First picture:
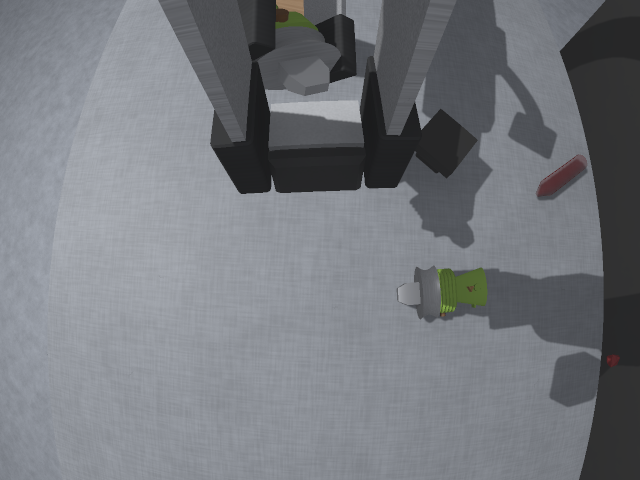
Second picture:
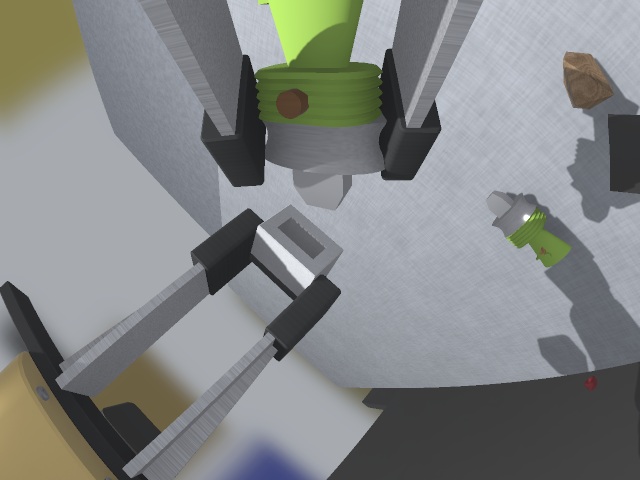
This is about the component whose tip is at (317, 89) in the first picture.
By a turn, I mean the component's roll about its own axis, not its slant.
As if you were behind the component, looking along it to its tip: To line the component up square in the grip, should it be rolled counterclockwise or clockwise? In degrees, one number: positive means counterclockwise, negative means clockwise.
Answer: 27

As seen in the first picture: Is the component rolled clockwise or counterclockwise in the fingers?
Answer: counterclockwise

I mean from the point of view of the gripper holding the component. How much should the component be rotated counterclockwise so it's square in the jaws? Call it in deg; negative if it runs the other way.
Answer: 27

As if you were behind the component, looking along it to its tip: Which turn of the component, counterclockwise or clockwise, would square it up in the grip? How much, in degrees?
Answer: 27° counterclockwise
